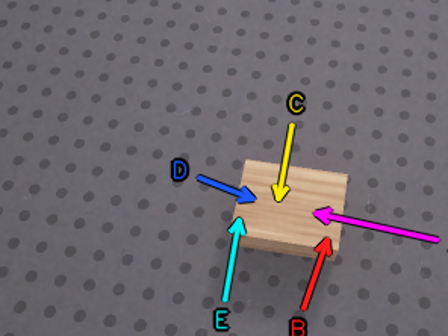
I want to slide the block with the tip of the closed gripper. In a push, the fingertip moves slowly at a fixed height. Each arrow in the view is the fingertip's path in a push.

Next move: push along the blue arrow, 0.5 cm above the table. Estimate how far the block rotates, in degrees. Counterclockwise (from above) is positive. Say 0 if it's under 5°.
0
